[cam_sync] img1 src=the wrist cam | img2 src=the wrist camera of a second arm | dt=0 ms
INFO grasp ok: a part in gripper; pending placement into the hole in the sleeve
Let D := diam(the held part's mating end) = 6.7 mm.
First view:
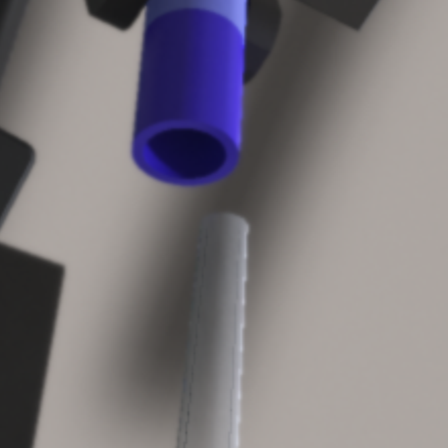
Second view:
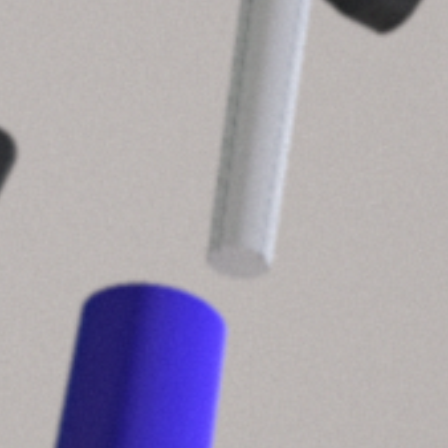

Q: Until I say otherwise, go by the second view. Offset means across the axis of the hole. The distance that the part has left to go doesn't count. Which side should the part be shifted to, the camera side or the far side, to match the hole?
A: The far side, 1 mm.

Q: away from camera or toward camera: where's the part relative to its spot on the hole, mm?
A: toward camera, 1 mm

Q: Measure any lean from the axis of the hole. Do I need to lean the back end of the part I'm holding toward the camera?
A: No.

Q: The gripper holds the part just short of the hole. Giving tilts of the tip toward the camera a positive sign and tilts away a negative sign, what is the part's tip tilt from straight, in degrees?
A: -4°

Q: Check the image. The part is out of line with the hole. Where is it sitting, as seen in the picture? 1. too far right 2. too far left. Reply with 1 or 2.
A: 1

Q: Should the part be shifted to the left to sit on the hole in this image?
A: Yes
